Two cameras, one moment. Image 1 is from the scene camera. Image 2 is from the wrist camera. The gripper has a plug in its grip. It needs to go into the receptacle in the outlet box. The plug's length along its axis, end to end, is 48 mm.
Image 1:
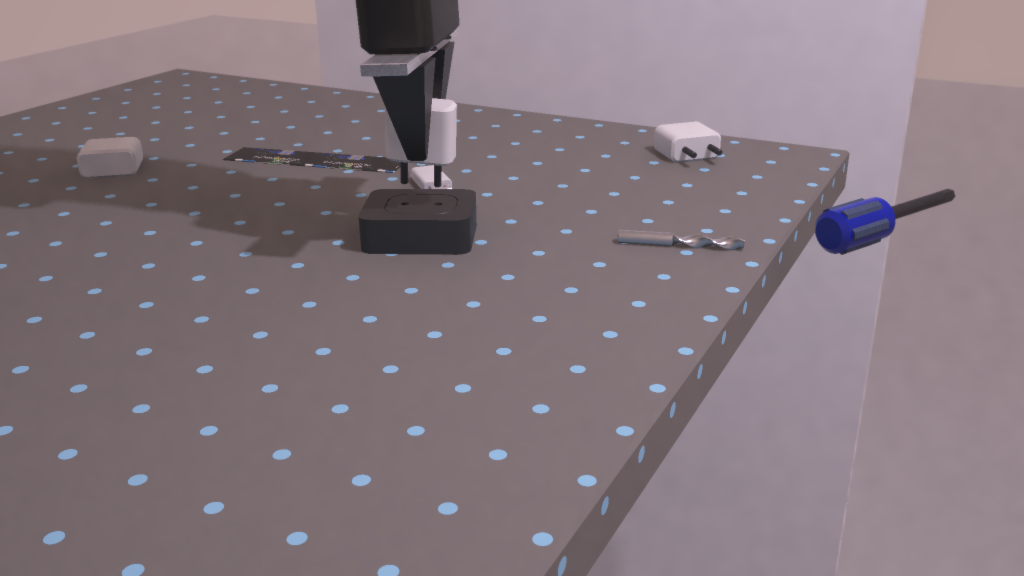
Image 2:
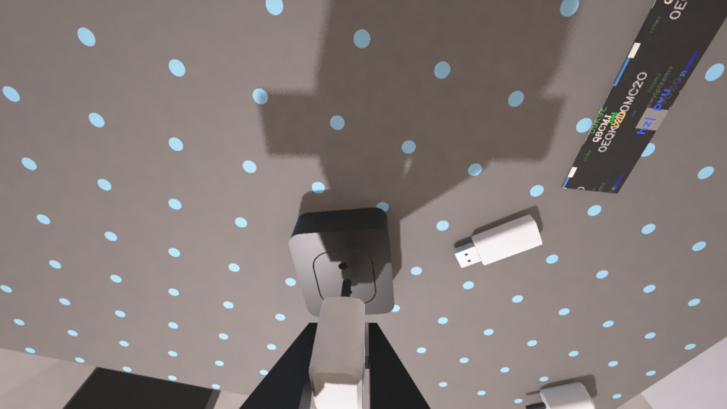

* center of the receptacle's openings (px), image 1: [421, 203]
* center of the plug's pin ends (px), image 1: [420, 184]
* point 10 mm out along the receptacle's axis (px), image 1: [420, 186]
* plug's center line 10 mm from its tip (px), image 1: [421, 167]
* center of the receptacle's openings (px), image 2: [345, 279]
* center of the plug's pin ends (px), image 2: [347, 294]
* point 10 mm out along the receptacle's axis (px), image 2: [343, 293]
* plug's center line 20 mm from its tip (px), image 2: [343, 329]
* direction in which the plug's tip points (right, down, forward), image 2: [0.05, -0.55, 0.83]
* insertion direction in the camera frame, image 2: [0.02, -0.50, 0.86]
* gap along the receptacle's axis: 10.5 mm
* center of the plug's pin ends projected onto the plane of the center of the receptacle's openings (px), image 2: [349, 279]
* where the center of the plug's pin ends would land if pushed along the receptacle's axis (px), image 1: [421, 202]
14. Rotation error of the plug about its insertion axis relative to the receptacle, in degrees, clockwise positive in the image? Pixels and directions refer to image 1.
+6.0
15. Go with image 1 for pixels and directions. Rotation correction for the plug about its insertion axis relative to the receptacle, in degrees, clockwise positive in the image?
-6.0
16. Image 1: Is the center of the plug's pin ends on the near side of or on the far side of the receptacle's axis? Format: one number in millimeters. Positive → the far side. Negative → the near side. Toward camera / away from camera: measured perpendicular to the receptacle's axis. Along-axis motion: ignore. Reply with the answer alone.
+2.1
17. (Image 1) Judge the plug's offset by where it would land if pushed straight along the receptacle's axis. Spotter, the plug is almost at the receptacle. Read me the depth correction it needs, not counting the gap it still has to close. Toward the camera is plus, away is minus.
+2.1 mm
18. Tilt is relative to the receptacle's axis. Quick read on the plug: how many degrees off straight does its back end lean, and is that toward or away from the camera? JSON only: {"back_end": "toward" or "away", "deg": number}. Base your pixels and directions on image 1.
{"back_end": "toward", "deg": 2.3}
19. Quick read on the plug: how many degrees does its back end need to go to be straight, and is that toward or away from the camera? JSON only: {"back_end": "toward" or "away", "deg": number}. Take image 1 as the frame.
{"back_end": "away", "deg": 2.3}
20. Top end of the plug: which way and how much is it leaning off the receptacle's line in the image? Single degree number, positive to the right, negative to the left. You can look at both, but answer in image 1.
2.9°
